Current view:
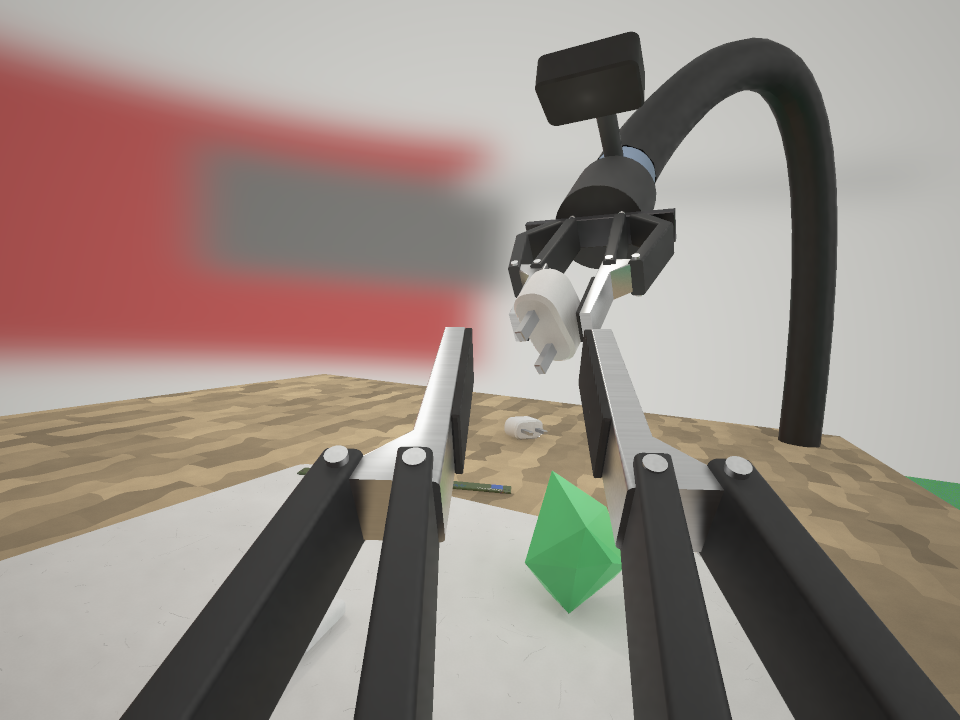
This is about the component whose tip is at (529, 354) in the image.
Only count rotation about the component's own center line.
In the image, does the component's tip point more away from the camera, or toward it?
toward
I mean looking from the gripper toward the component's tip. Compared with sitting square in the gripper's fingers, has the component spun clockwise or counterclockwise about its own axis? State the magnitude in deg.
clockwise, 14 degrees
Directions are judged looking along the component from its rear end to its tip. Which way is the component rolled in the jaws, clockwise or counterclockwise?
clockwise
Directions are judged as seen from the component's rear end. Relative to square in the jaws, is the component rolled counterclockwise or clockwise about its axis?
clockwise
